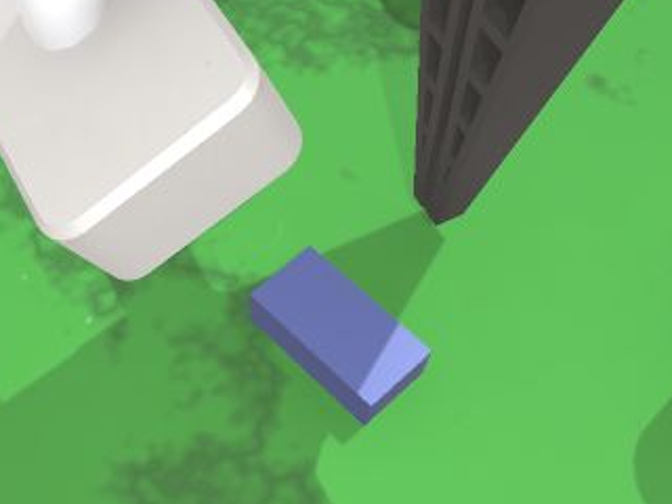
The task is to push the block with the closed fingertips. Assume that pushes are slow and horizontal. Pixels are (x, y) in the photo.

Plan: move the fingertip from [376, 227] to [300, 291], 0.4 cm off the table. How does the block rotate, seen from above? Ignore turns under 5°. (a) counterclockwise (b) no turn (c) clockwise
a
